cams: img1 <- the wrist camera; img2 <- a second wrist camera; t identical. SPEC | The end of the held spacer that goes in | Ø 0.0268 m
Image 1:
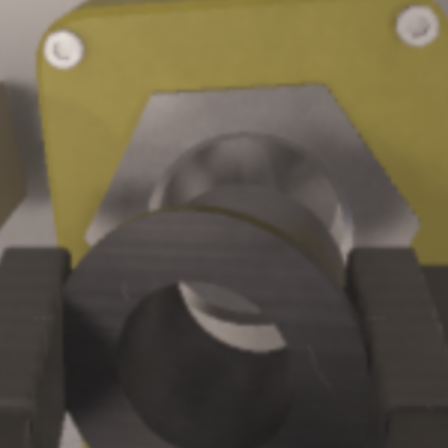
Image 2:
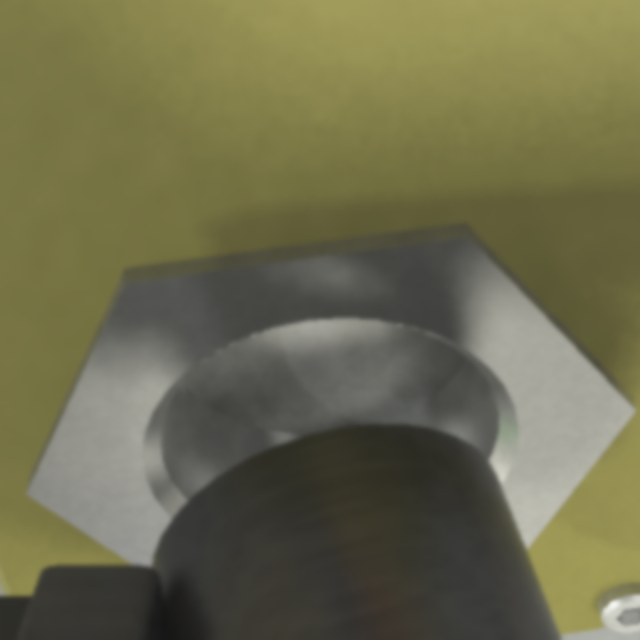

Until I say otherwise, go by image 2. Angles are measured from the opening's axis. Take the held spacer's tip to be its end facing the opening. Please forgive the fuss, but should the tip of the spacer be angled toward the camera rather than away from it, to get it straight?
No

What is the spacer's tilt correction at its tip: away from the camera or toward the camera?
The tip needs 3° away from the camera.

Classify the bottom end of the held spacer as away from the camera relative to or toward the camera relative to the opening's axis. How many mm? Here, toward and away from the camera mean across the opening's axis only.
toward, 2 mm

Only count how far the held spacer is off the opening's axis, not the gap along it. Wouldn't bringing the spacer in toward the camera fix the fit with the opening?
No

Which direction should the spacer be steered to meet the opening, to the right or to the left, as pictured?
It should be steered to the right.

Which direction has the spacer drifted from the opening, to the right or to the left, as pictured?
It has drifted to the left.

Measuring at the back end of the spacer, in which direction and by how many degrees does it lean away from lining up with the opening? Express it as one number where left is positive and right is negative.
-10°
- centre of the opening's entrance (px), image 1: [248, 231]
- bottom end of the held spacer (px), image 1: [249, 279]
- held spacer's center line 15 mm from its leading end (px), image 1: [221, 334]
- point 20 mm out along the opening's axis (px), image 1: [240, 301]
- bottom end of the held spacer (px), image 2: [330, 541]
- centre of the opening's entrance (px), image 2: [332, 452]
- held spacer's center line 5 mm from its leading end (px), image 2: [347, 599]
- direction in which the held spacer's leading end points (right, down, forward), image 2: [-0.27, -0.63, 0.73]
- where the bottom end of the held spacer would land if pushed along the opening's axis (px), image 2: [323, 434]
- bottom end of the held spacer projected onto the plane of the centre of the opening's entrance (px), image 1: [253, 245]
